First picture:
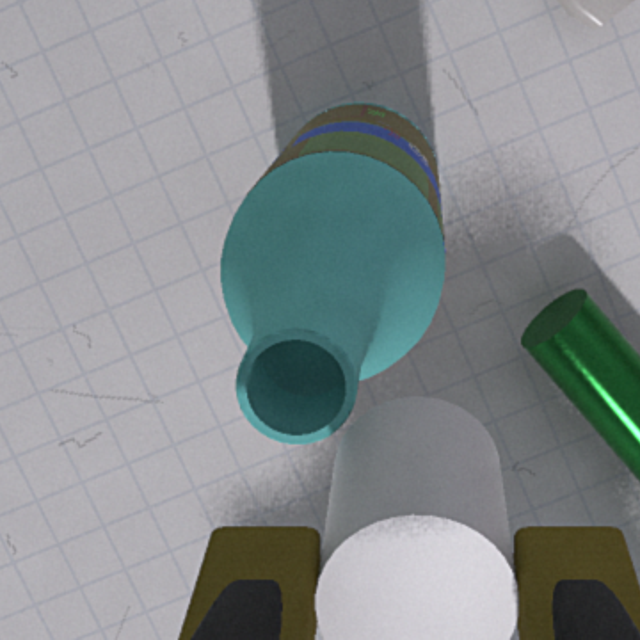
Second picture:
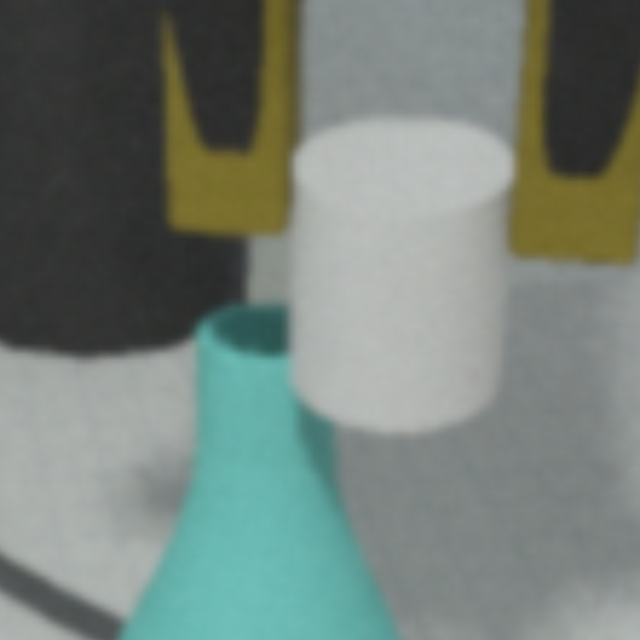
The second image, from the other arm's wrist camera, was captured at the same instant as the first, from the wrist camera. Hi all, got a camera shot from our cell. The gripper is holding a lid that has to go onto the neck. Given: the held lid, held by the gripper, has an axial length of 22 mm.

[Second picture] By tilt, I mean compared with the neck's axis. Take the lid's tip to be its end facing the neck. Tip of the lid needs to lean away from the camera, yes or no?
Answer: No
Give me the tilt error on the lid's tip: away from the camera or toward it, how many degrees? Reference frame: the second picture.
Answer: Away from the camera, 6°
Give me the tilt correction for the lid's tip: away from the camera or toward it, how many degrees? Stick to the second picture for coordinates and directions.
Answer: Toward the camera, 6°
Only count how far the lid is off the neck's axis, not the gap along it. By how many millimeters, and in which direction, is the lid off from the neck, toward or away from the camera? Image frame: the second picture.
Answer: 11.4 mm toward the camera
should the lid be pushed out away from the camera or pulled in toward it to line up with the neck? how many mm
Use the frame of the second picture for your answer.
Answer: pushed out away from the camera, 11.4 mm
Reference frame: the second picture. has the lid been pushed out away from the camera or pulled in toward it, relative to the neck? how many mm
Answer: pulled in toward the camera, 11.4 mm
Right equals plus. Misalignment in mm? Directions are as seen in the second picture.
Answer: 11.8 mm
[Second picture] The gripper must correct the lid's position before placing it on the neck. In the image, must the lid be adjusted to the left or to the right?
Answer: To the left
